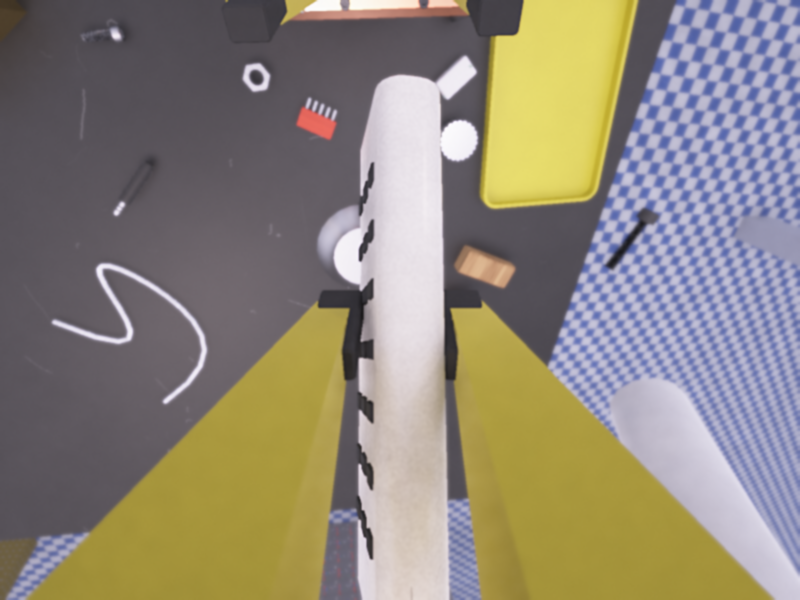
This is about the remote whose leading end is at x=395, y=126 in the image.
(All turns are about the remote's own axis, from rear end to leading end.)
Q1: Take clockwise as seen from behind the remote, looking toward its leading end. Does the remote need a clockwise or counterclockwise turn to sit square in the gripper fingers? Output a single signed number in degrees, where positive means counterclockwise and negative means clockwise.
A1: 12

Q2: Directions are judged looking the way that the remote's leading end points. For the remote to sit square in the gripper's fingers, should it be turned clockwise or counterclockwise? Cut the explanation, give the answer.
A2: Counterclockwise

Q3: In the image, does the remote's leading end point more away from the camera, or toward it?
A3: Away
